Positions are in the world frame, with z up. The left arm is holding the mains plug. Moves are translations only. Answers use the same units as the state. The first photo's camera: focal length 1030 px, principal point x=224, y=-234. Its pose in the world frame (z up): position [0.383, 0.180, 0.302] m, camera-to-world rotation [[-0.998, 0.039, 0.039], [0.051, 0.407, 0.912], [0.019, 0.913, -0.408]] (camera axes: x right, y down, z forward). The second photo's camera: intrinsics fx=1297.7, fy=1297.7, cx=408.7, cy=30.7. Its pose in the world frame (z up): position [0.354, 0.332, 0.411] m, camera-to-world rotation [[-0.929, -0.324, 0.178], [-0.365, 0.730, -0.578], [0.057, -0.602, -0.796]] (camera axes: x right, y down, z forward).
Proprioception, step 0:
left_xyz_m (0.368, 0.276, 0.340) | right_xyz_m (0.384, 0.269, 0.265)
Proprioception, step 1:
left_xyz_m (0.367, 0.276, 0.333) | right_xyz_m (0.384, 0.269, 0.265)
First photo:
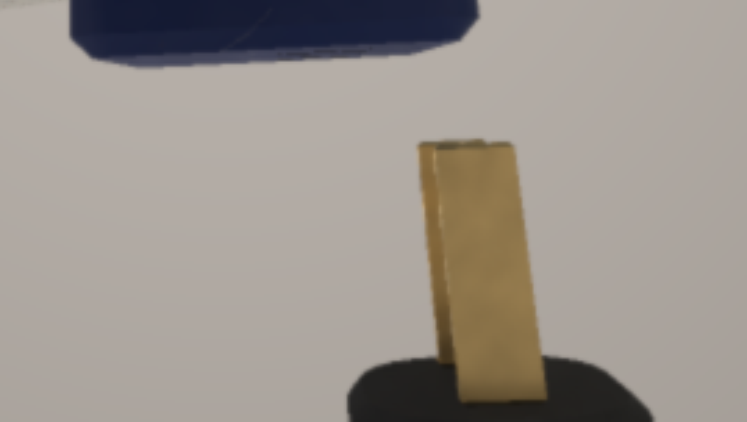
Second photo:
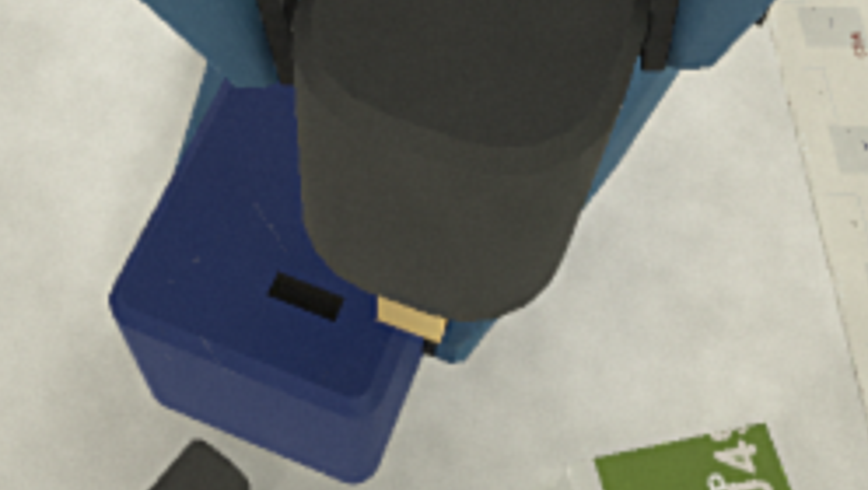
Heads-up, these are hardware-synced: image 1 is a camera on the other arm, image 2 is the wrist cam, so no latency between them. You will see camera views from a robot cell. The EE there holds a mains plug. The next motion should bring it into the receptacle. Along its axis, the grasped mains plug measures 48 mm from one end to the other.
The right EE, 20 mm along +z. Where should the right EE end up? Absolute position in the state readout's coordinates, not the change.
(0.384, 0.269, 0.285)
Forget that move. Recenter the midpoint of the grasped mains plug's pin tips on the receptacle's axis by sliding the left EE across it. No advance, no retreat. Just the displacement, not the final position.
(0.012, -0.001, 0.000)
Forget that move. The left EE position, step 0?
(0.368, 0.276, 0.340)
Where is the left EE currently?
(0.367, 0.276, 0.333)
